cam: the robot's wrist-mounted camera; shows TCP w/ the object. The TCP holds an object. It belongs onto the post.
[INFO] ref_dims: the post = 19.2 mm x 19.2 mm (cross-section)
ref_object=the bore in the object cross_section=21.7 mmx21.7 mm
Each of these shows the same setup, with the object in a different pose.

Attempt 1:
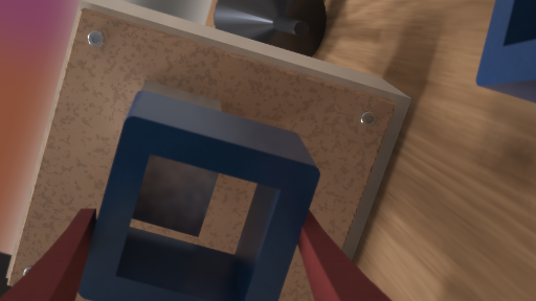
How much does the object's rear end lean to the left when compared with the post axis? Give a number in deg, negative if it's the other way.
0

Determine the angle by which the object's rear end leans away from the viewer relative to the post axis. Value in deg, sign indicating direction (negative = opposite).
0

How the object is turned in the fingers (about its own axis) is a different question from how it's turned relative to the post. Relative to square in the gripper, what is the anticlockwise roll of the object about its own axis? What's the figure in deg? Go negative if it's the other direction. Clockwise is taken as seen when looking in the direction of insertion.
-16

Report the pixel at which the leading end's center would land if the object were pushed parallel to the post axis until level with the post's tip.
[196, 189]

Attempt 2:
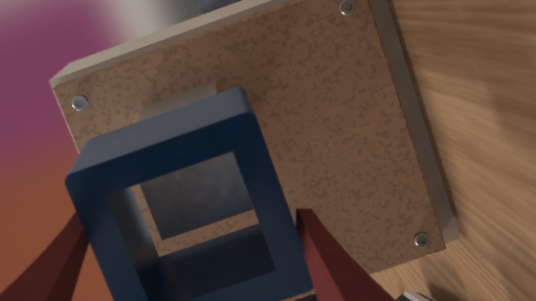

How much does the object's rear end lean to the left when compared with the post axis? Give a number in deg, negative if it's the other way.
0

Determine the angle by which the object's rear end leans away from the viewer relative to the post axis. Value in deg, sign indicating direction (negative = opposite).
0

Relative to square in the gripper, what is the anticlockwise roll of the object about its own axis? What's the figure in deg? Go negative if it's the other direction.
20

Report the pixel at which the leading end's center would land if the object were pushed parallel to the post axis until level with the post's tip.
[192, 185]

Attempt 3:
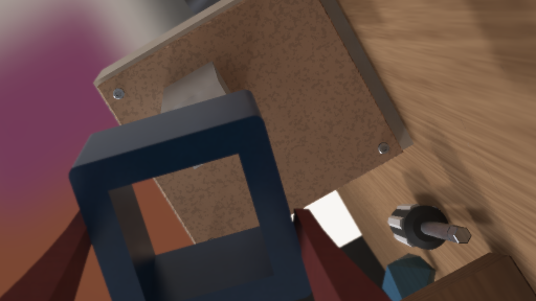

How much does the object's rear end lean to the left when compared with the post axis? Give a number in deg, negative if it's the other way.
1

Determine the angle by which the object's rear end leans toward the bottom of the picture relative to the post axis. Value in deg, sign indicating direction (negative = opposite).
1

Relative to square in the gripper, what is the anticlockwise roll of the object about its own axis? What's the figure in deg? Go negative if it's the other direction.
17

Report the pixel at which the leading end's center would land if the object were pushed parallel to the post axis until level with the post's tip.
[188, 113]

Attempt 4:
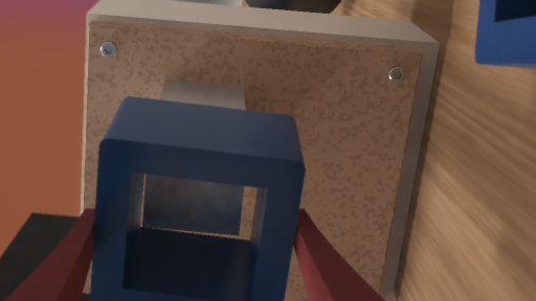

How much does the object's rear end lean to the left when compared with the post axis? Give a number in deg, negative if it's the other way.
1

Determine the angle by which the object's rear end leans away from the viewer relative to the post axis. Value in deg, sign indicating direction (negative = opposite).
1

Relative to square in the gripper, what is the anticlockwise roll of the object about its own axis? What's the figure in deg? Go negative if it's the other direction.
-6

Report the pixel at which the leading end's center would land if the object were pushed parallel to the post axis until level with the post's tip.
[200, 180]

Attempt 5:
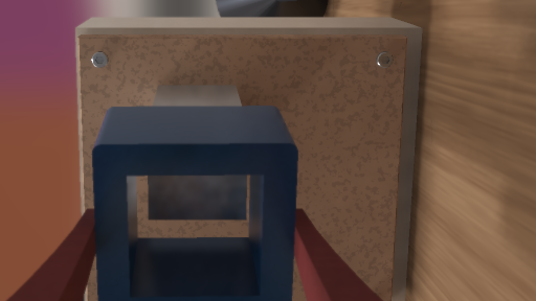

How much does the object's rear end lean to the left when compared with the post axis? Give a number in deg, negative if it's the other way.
-1

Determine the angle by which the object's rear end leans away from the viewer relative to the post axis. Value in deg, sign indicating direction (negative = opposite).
4

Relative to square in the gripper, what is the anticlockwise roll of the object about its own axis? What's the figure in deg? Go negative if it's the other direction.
0

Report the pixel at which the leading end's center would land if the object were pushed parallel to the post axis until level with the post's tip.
[193, 183]

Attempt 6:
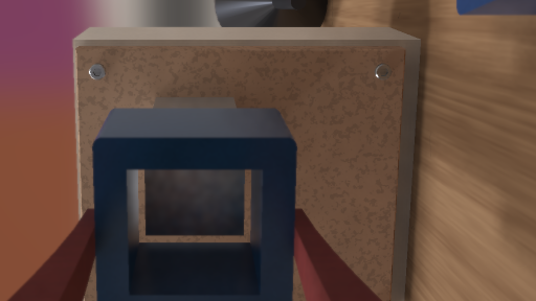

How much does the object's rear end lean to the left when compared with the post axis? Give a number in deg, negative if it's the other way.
0

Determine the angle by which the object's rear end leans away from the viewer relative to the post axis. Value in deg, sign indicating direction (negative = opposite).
0

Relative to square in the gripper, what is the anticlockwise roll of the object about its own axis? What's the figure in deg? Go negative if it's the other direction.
0

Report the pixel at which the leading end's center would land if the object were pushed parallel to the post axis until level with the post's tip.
[194, 189]

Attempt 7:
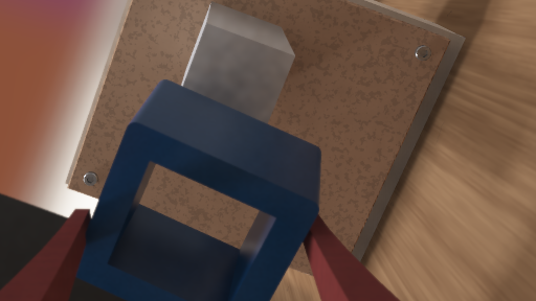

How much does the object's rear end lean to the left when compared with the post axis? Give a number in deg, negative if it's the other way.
8

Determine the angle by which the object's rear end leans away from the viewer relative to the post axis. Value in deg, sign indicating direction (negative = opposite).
7

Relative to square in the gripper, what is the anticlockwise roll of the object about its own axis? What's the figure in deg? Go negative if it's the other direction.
-22

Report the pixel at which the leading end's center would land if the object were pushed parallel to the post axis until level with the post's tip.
[211, 158]

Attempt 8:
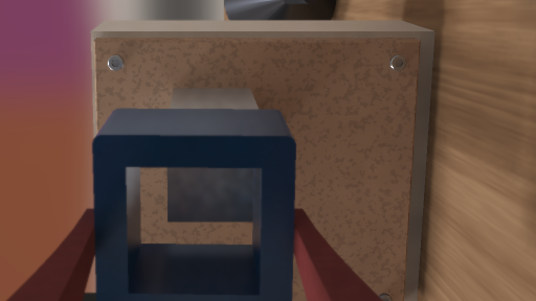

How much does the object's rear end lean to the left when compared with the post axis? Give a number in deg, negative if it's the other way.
1

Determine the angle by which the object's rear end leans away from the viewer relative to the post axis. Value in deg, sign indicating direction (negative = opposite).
-1

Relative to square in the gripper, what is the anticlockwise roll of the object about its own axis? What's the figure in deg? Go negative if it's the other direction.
0

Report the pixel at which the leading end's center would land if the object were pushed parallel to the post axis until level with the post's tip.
[196, 186]
